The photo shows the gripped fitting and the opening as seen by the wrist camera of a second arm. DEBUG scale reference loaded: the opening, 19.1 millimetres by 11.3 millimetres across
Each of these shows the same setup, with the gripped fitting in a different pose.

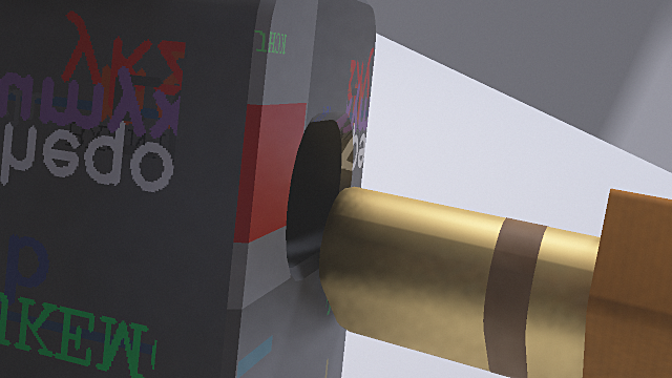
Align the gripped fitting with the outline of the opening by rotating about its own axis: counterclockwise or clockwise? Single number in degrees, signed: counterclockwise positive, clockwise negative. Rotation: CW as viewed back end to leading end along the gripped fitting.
35

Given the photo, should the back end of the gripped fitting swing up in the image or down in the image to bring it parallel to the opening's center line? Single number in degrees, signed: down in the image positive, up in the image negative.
-3
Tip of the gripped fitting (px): [344, 259]
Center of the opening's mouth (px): [323, 191]
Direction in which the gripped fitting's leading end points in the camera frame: [-0.86, -0.14, 0.49]
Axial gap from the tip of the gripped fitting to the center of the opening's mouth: 1 mm

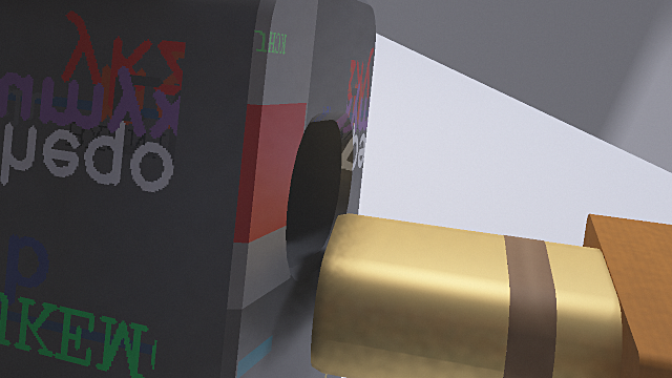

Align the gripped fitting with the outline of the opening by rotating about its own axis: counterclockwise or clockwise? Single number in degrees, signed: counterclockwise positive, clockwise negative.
-12

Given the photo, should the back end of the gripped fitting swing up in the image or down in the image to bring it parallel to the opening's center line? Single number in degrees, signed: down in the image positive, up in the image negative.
1
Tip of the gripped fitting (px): [326, 286]
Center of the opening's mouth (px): [323, 191]
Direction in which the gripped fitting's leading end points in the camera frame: [-0.95, -0.10, 0.30]
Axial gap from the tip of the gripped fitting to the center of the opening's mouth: 1 mm

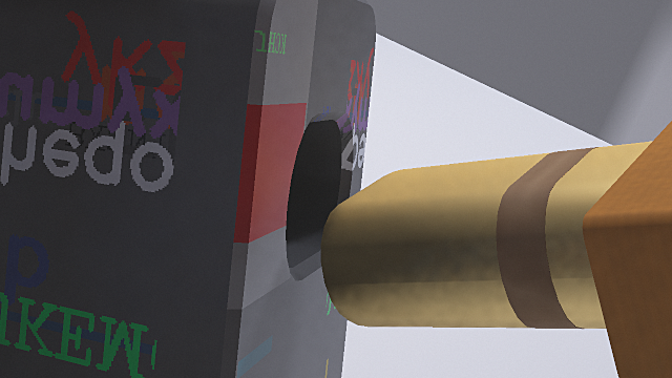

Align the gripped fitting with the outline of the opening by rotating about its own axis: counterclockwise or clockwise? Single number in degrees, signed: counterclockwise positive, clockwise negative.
-12

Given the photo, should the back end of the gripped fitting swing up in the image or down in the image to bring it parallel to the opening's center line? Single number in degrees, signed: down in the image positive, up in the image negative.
12
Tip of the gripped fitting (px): [375, 244]
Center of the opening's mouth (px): [323, 191]
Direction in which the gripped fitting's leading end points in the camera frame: [-0.73, 0.17, 0.67]
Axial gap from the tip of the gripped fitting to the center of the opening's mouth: 5 mm
